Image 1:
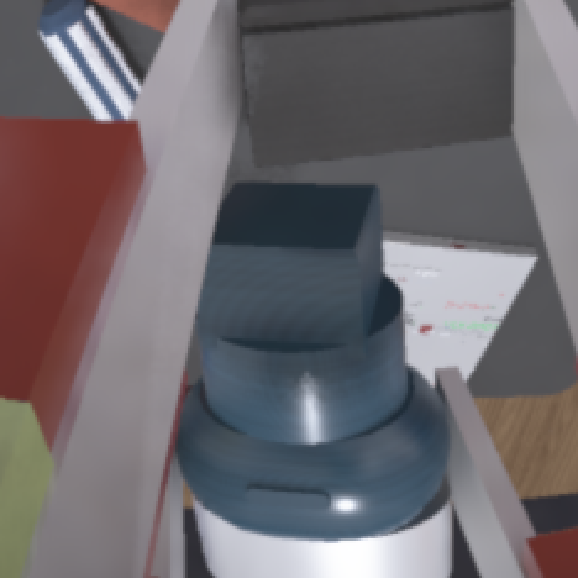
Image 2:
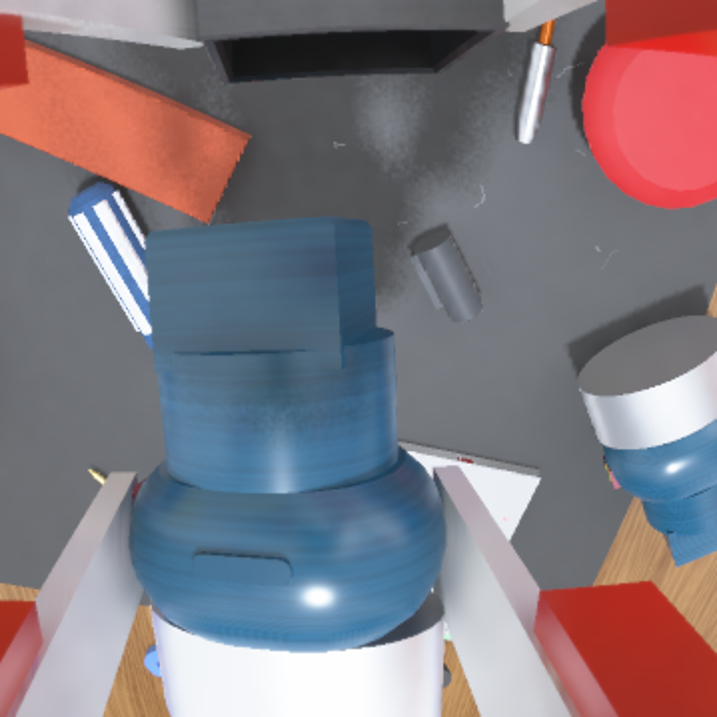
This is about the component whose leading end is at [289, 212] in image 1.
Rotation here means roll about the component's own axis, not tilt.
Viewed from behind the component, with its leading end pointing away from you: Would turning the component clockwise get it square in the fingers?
yes
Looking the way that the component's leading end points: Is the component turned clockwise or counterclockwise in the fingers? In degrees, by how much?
17.3° counterclockwise
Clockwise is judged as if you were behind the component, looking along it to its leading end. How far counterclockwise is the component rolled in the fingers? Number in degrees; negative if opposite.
17.3
